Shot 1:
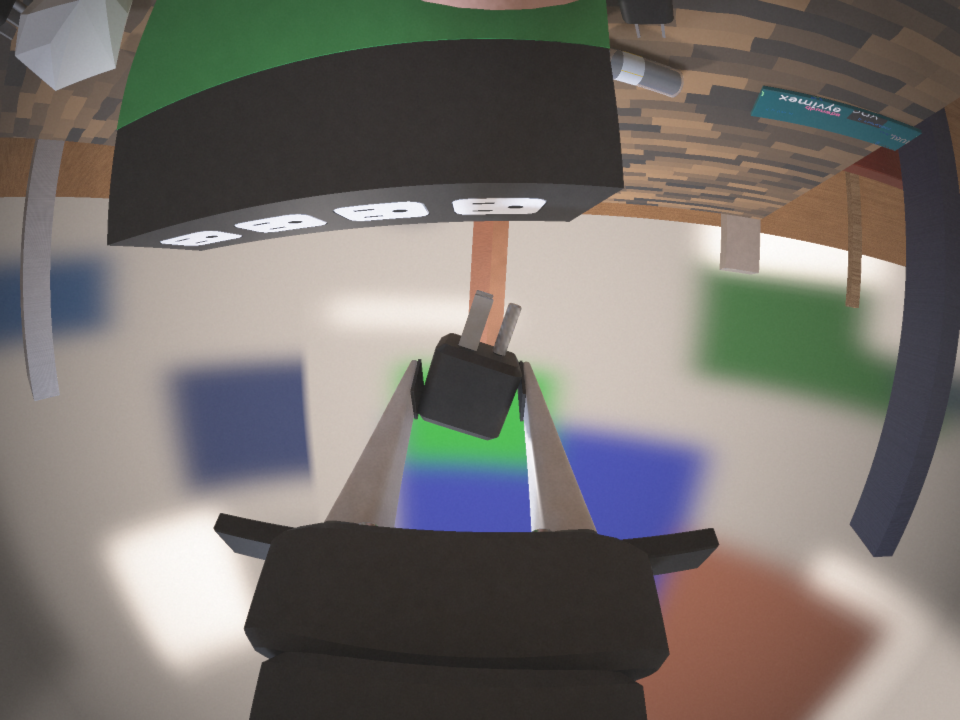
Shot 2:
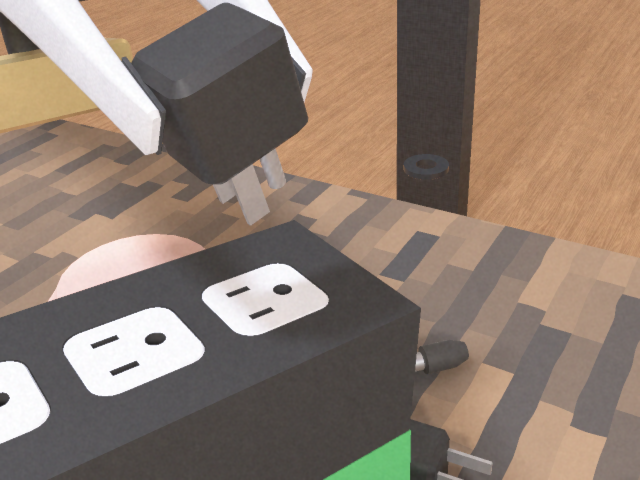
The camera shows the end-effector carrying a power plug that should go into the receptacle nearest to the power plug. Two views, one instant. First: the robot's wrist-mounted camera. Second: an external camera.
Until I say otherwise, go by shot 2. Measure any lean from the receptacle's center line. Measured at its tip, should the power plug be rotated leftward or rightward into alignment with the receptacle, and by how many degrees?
Leftward, 14°

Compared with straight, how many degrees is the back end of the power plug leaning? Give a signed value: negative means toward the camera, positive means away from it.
-15°

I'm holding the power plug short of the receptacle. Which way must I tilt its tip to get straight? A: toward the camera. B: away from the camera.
A

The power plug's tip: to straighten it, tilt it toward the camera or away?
Toward, by 15°.
